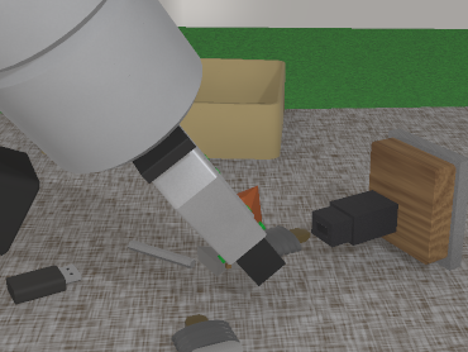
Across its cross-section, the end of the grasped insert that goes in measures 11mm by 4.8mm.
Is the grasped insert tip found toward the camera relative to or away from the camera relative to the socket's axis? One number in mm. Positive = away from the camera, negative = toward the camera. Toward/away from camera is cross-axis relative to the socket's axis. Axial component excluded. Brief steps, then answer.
Tip at [307, 232], socket at [321, 229]
Gap along the axis ≈ 9.3 mm
Pushed straight in, it lands at [320, 228]
Its miss has a component of 0.5 px away from the camera
Scale that way ≈ 0.91 px/mm
Offset = 0.5 / 0.91 = 0.5 mm
So: +0.5
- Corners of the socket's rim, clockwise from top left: [315, 221], [327, 229], [326, 237], [315, 229]
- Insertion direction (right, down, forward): [0.79, -0.18, 0.58]
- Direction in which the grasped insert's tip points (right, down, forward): [0.80, -0.17, 0.58]
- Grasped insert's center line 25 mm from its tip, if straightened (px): [269, 244]
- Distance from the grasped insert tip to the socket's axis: 0.6 mm
